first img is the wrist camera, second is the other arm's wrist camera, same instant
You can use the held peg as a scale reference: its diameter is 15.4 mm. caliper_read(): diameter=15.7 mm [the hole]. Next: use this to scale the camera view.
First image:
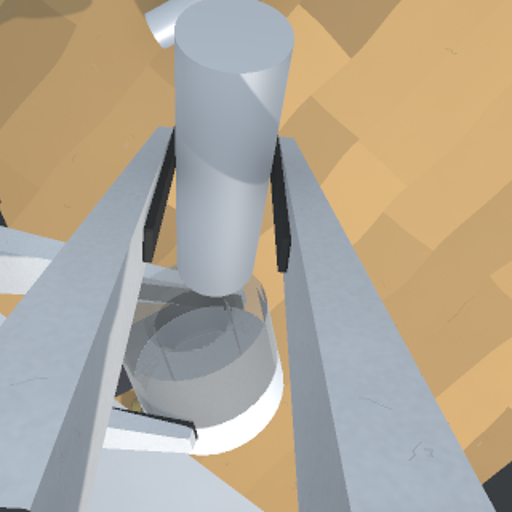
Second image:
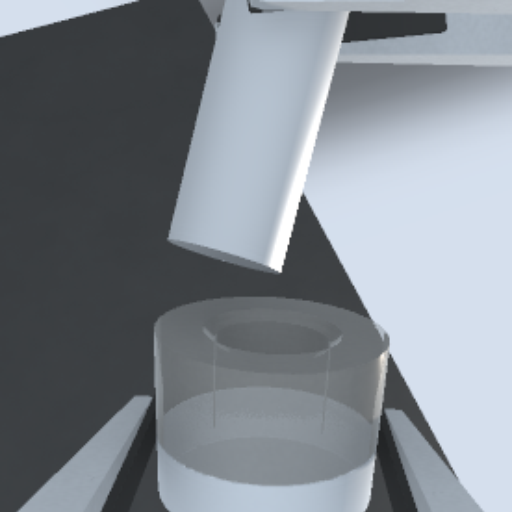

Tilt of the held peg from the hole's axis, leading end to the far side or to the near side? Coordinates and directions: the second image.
near side
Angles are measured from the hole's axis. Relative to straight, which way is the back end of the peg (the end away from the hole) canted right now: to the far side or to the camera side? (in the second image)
Far side
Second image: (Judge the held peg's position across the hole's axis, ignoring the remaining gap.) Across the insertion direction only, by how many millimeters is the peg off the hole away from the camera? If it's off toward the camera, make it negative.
+5 mm
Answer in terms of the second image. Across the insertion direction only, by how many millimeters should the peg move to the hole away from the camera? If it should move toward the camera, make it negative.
-5 mm
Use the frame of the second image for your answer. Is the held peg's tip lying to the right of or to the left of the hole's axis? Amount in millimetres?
left, 7 mm
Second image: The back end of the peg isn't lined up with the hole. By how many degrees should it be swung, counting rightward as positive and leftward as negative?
-13°
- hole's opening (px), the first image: [190, 313]
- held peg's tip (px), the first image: [215, 261]
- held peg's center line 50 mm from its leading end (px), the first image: [231, 76]
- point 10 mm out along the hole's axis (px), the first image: [179, 278]
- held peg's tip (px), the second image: [224, 257]
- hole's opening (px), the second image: [273, 329]
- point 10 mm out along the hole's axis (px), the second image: [277, 254]
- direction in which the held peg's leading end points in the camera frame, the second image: [-0.27, 0.95, 0.13]
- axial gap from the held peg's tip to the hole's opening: 8 mm
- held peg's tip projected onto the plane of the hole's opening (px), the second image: [223, 315]
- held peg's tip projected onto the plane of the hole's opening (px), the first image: [223, 290]
